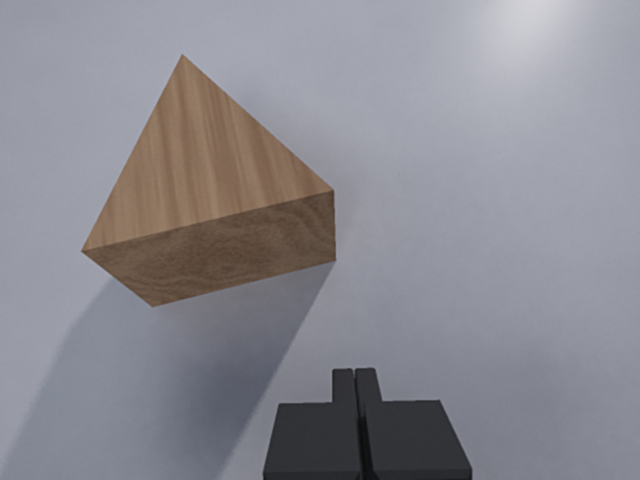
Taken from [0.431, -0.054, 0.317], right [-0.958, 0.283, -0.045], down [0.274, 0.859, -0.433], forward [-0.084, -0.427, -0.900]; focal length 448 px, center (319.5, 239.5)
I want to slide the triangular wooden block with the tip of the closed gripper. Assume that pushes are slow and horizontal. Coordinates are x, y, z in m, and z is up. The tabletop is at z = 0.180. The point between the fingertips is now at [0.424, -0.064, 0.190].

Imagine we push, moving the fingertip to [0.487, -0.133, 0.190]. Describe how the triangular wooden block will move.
It slides, and turns clockwise by about 35° (seen from above).
